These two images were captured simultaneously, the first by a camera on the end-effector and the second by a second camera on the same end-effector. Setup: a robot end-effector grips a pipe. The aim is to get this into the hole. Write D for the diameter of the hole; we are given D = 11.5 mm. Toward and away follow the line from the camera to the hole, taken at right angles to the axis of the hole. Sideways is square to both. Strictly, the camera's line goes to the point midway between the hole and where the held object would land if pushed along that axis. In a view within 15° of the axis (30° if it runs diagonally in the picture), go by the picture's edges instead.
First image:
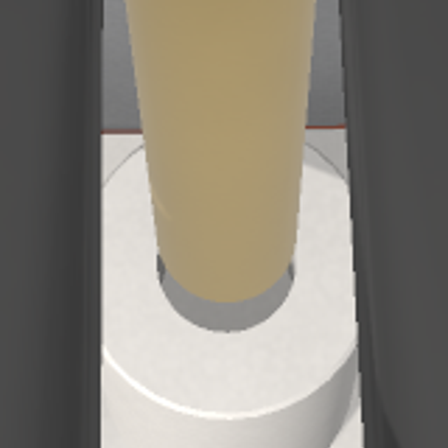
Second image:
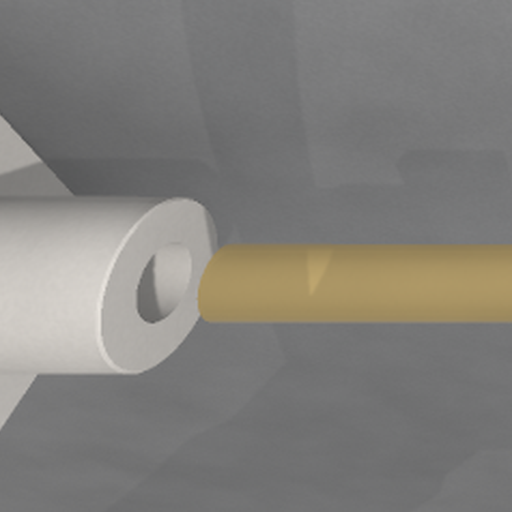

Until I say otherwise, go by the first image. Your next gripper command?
It's lined up and straight, so slide it straight in.

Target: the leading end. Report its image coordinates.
(226, 231)

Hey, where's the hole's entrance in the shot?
(226, 262)

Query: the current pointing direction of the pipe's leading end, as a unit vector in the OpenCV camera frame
[0.02, 0.50, 0.87]

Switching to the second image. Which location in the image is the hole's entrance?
(165, 281)

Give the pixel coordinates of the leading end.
(222, 282)

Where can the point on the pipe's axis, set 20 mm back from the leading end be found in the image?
(350, 282)

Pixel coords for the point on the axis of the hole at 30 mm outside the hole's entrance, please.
(357, 282)

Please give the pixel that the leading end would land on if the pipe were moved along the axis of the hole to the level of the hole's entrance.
(165, 281)

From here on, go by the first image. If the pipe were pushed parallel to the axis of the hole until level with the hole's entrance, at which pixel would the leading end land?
(227, 262)
